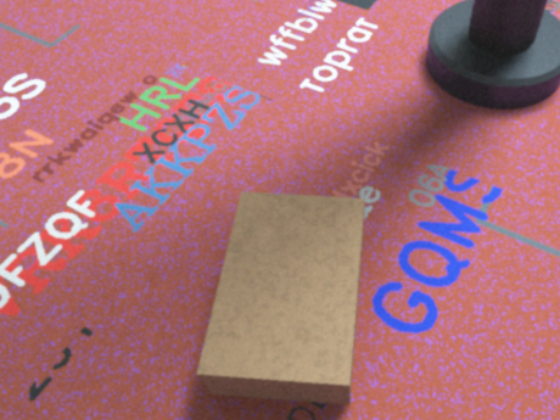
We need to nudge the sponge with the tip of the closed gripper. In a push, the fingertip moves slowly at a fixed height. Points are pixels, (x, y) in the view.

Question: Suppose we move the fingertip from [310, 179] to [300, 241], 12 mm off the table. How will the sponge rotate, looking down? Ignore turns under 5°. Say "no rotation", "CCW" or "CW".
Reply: no rotation
